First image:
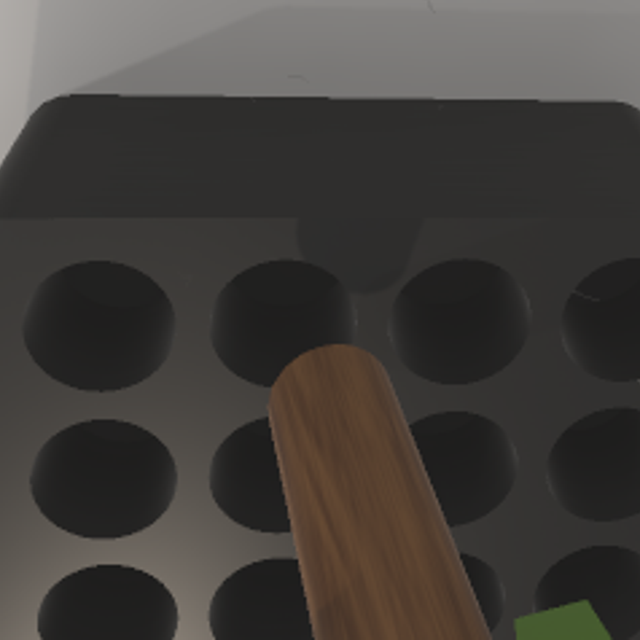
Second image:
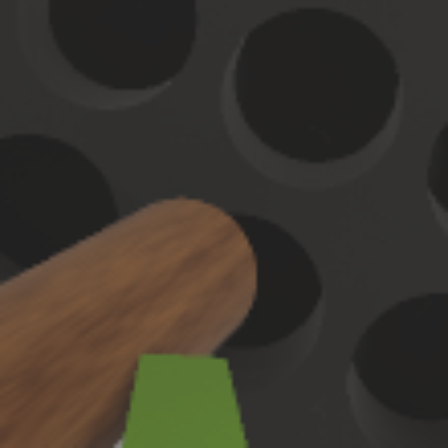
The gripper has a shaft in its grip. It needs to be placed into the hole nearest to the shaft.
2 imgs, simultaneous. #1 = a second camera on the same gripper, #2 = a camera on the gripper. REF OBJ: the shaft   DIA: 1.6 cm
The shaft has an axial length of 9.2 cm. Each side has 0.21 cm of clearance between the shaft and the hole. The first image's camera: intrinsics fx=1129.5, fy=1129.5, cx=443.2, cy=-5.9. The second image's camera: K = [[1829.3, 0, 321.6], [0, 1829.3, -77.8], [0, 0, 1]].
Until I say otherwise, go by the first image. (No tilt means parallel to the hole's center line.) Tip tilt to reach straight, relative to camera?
2° toward the camera.
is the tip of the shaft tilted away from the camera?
yes
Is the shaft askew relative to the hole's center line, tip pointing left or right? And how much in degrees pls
left, 9 degrees
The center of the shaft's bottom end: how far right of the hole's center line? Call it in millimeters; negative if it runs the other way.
6.2
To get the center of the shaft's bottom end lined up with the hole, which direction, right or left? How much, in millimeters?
left, 6.2 mm
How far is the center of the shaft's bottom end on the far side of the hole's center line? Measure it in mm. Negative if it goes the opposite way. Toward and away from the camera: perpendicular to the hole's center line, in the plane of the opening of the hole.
3.8
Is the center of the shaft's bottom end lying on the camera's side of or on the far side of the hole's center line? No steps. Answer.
far side
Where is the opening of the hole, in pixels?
[283, 325]
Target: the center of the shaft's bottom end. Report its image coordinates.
[330, 400]
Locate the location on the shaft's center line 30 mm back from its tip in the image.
[380, 567]
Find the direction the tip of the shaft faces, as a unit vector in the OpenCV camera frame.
[-0.27, -0.24, 0.93]
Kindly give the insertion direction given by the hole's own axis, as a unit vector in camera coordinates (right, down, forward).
[-0.11, -0.28, 0.95]
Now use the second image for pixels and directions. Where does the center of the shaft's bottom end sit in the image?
[182, 274]
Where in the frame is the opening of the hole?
[233, 304]
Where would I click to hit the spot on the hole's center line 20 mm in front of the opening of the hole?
[219, 347]
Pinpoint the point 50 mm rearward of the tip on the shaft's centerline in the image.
[21, 391]
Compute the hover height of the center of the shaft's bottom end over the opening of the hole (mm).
11.8 mm
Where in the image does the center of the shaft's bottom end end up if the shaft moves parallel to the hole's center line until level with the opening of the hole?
[192, 253]
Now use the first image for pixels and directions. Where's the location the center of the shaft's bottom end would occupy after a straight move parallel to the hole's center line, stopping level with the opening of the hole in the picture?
[328, 347]
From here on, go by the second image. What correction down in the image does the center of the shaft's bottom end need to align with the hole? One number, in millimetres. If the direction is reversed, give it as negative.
5.6
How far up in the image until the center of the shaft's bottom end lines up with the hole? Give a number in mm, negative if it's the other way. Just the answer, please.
-5.6
